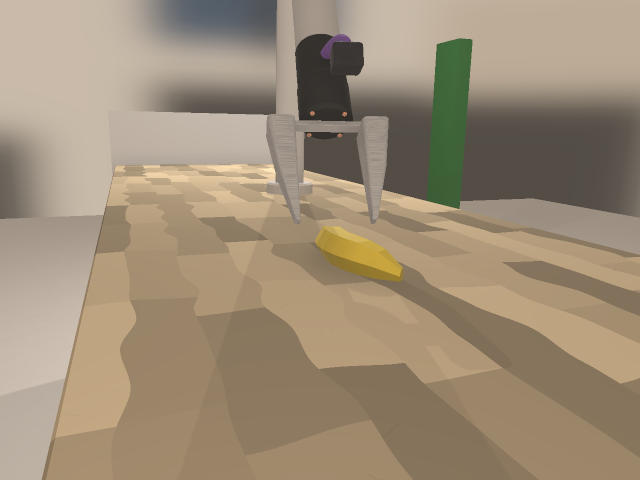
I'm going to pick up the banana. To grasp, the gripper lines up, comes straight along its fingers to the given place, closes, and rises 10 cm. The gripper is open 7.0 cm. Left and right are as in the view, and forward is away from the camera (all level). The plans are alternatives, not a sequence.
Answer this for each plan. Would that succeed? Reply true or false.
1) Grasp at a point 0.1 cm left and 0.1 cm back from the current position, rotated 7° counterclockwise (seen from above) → false
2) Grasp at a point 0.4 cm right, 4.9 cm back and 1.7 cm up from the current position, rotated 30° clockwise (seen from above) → false
